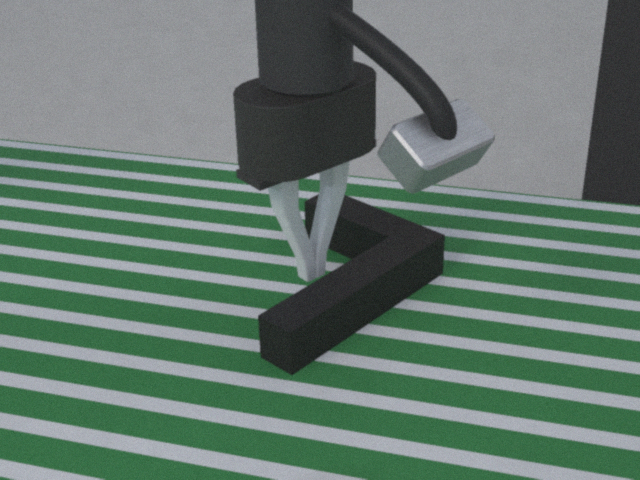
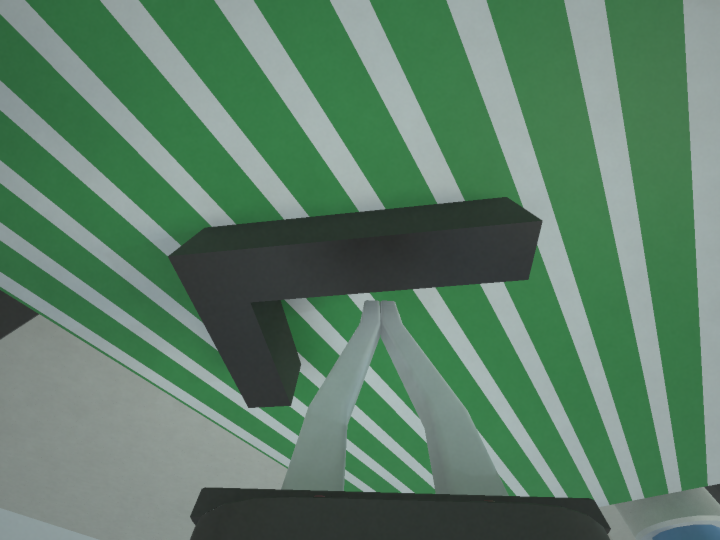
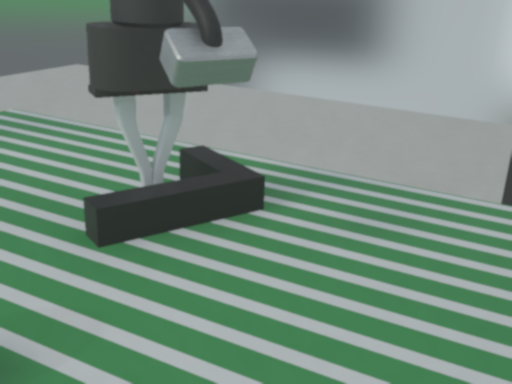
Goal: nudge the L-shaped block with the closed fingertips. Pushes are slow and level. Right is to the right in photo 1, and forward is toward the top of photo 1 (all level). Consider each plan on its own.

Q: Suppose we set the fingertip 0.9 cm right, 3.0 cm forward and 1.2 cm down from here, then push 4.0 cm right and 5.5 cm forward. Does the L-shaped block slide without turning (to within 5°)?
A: No

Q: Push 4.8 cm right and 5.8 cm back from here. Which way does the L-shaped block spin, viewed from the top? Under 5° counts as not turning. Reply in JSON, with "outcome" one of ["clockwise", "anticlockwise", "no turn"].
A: {"outcome": "anticlockwise"}

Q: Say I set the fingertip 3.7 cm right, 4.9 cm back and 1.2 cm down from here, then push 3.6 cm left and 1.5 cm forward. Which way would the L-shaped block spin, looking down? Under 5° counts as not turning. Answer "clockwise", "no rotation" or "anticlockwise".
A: clockwise

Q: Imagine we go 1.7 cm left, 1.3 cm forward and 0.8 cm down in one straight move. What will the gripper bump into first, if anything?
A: Nothing

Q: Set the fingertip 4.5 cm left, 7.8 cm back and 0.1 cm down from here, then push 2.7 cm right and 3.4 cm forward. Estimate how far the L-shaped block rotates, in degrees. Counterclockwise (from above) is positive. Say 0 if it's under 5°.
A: 0

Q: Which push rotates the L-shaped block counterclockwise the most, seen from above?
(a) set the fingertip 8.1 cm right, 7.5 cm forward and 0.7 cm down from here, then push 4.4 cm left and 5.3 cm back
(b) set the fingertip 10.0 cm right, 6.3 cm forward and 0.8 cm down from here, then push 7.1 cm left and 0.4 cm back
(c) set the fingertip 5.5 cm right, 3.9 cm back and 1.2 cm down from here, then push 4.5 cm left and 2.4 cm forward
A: (b)
